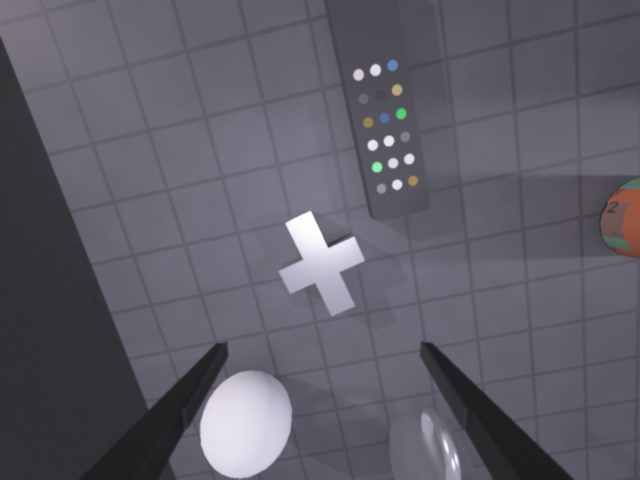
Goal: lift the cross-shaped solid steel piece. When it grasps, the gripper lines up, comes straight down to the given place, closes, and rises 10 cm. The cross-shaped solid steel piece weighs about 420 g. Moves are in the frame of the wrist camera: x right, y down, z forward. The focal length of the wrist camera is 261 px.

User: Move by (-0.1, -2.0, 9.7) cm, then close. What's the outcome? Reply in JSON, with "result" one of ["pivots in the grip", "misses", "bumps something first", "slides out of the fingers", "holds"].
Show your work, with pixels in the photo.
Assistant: Open fingertips: (270, 269) and (369, 268)
Their height above the table: 2.7 cm
Way in: clear.
Between the pads: nothing. They close 0.7 cm short of it.
Answer: {"result": "misses"}
